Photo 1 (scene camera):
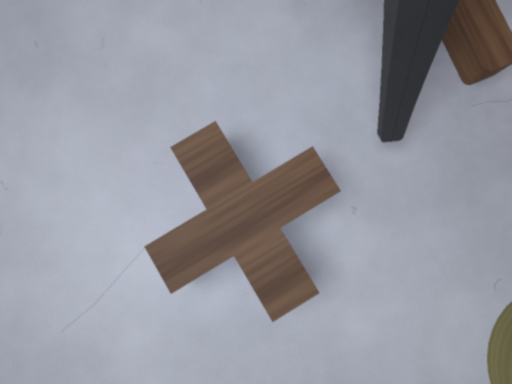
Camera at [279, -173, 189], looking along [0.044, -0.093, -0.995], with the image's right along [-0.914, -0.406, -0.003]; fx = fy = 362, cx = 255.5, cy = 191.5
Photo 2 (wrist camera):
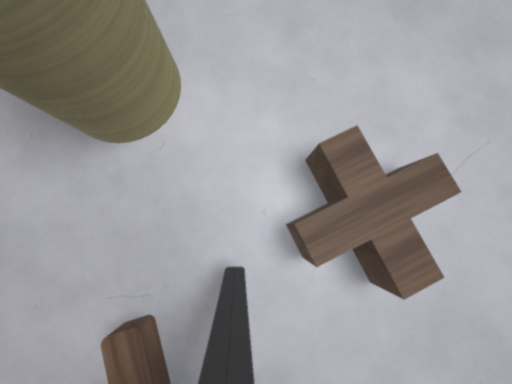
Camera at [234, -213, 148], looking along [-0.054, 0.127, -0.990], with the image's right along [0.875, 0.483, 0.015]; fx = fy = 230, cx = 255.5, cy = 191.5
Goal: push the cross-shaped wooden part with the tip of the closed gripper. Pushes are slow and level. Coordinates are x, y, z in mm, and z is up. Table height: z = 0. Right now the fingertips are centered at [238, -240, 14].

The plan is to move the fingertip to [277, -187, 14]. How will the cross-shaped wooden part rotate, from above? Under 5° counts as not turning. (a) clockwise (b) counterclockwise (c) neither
c

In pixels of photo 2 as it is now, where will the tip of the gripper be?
[339, 219]

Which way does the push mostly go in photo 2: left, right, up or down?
right

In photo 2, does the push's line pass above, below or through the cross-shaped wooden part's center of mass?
Through it
